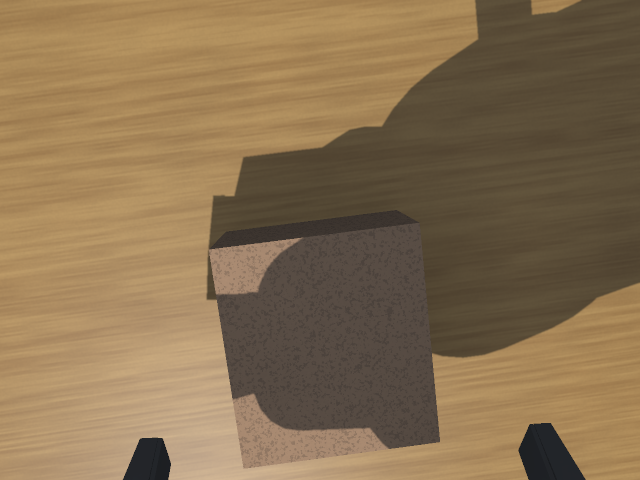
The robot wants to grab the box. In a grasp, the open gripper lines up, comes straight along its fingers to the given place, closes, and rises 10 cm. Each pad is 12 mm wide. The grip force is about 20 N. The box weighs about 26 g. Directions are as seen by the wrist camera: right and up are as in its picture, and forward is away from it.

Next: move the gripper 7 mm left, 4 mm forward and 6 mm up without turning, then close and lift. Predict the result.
The fingers miss it, and close on air.

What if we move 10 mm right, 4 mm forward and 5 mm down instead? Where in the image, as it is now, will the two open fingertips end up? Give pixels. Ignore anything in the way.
[213, 466] and [558, 452]

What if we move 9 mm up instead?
[167, 413] and [523, 400]

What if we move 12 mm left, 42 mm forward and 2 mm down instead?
[168, 403] and [438, 394]

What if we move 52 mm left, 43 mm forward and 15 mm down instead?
[42, 443] and [313, 433]

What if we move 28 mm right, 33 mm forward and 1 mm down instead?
[293, 409] and [575, 399]

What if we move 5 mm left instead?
[146, 450] and [503, 437]
